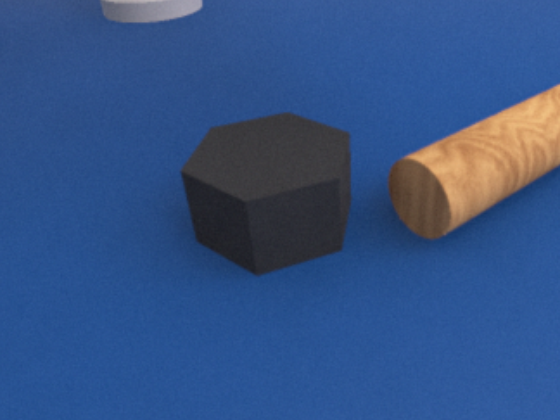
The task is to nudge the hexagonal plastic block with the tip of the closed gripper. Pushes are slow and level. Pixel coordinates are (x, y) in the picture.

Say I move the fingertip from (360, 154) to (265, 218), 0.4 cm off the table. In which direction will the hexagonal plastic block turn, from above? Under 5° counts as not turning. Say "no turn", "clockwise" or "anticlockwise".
no turn
